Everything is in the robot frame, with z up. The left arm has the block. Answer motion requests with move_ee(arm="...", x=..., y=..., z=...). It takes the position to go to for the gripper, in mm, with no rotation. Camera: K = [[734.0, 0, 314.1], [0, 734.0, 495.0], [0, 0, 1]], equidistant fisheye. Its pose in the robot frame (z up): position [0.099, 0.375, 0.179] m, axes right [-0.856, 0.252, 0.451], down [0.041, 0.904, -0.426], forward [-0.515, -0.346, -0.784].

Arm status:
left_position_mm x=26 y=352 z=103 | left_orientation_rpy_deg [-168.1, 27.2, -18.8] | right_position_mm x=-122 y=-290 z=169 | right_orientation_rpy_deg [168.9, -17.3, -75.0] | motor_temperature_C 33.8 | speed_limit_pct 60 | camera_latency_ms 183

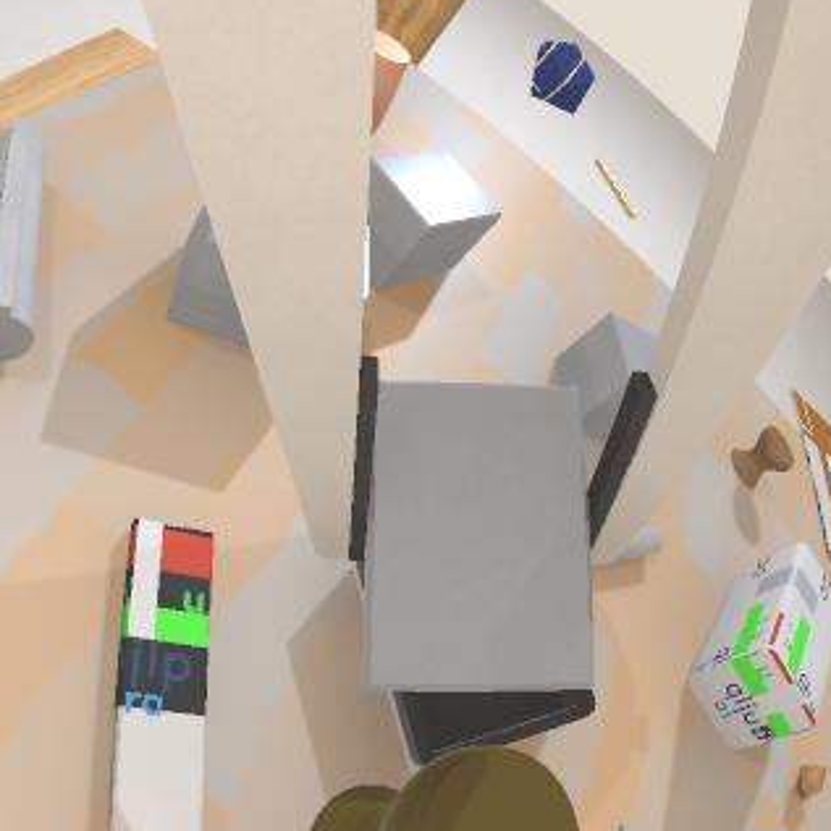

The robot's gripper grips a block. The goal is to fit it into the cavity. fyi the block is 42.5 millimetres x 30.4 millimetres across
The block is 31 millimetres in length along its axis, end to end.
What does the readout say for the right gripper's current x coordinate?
-122 mm
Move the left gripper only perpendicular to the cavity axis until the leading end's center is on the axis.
move_ee(arm="left", x=17, y=359, z=108)
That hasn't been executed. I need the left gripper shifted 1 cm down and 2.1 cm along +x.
move_ee(arm="left", x=47, y=352, z=93)
